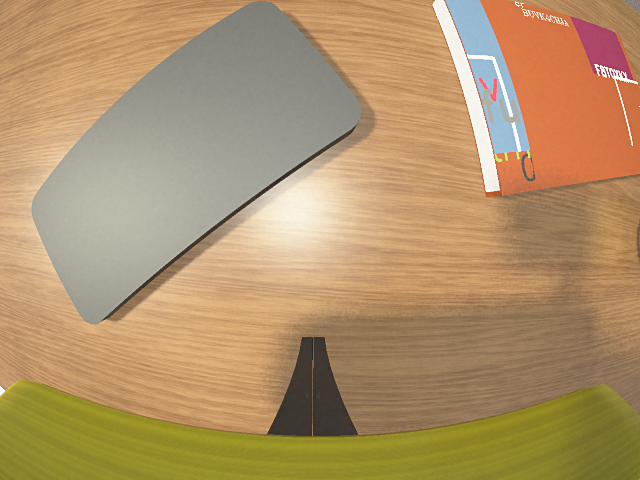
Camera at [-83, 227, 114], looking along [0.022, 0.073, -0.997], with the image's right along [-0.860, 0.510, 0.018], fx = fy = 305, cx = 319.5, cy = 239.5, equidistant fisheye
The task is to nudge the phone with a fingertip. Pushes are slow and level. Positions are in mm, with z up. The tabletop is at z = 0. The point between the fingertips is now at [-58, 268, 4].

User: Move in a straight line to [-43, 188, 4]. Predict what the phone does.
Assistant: It slides along with almost no turn.
